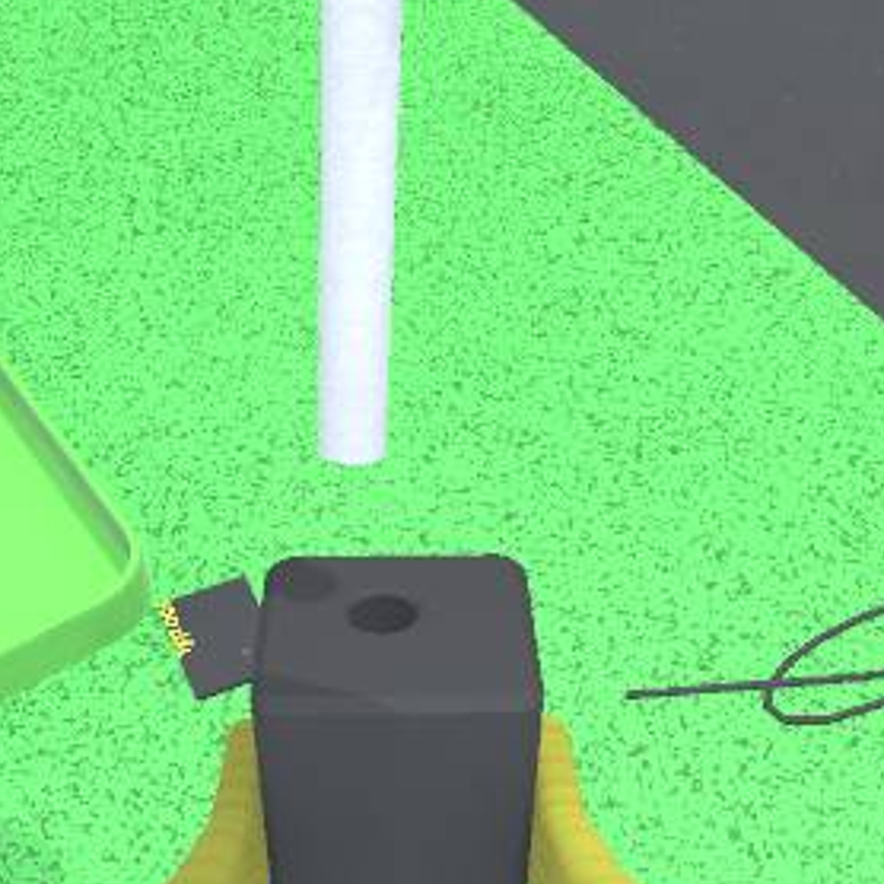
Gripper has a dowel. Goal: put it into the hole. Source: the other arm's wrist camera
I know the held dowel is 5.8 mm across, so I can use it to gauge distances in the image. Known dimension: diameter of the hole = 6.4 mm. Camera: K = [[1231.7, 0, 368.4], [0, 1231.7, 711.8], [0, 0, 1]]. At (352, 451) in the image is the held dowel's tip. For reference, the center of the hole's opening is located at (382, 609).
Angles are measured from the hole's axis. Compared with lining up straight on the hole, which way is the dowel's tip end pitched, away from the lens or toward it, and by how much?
Toward the lens, 6°

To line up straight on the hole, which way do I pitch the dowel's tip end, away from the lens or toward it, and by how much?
Away from the lens, 6°

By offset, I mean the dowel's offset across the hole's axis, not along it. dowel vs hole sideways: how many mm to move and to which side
2.4 mm, right

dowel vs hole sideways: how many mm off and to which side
2.4 mm, left

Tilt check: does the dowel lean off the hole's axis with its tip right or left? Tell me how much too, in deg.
Left, 3°

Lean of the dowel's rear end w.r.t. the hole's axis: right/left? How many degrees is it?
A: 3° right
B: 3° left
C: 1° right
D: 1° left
A

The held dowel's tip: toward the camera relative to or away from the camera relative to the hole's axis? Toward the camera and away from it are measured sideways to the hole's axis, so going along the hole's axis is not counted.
Away

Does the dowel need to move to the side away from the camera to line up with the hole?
No
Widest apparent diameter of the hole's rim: 68 px
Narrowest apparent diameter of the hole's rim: 40 px
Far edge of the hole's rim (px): (381, 590)
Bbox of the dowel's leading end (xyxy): [319, 438, 384, 464]
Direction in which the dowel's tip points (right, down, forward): [-0.03, 0.82, 0.57]

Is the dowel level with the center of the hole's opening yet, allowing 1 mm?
No
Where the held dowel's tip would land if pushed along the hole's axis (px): (357, 592)
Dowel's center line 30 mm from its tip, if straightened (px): (338, 75)
